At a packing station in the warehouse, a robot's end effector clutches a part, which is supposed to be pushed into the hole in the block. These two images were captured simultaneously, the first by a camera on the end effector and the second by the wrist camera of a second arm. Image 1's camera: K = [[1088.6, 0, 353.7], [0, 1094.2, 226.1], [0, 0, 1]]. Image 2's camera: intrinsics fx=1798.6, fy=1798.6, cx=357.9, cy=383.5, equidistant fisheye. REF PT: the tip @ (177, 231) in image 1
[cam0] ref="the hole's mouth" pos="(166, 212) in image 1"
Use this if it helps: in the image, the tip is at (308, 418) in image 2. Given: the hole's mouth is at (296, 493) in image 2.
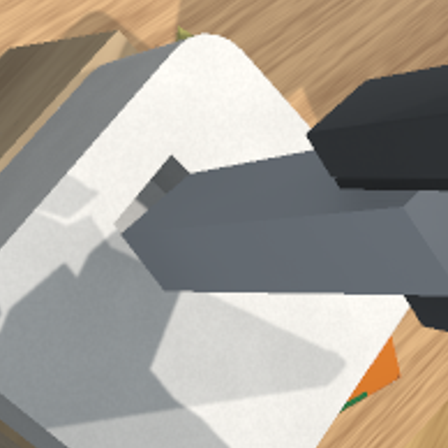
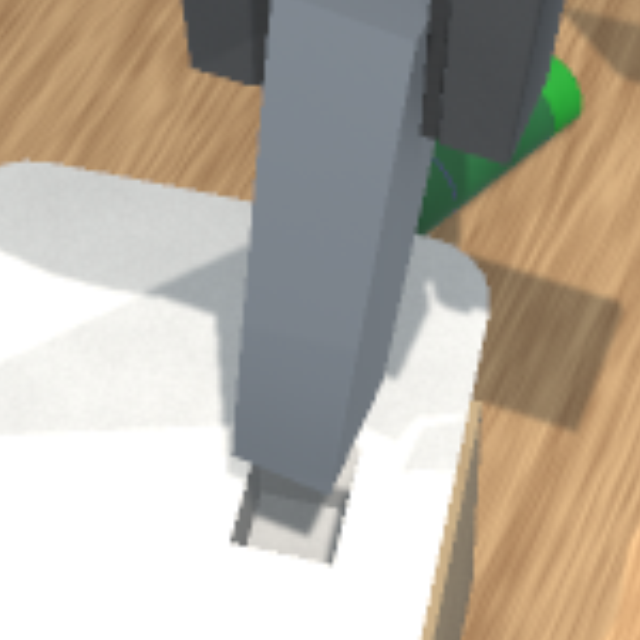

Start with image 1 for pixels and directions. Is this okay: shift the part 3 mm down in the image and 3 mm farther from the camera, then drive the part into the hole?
No. That move goes the wrong way. Swing the part's back end 2.5° down in the image, pivoting on its tip. Turn it 9.8° counterclockwise, as seen from its back end. Shift the part 3 mm up in the image and 3 mm farther from the camera. Then guide it straight in.
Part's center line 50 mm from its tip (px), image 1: (332, 217)
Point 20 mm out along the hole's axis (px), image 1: (218, 211)
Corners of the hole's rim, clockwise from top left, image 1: (171, 154), (217, 201), (162, 271), (112, 224)
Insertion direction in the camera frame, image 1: [-0.58, 0.00, 0.81]
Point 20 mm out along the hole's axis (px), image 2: (301, 411)
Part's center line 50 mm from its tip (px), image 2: (347, 167)
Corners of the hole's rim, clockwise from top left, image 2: (262, 424), (361, 445), (332, 565), (229, 543)
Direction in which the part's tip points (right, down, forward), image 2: [-0.10, 0.51, 0.86]
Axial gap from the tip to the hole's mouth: 11 mm
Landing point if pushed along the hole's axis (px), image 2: (305, 462)
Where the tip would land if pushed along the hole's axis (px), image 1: (151, 231)
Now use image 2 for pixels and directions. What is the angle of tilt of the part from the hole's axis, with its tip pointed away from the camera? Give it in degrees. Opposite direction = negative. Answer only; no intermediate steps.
1.3
